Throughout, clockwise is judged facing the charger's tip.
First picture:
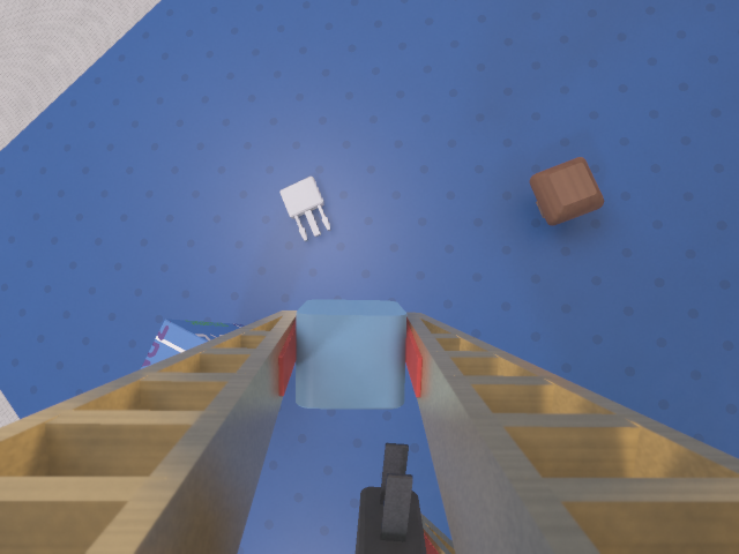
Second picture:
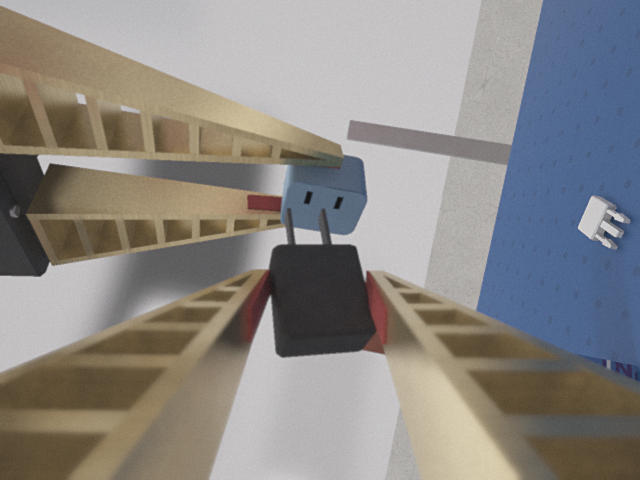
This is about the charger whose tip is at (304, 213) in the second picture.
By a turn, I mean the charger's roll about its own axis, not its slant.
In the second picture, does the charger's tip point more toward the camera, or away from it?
away
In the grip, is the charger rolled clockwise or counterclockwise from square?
counterclockwise
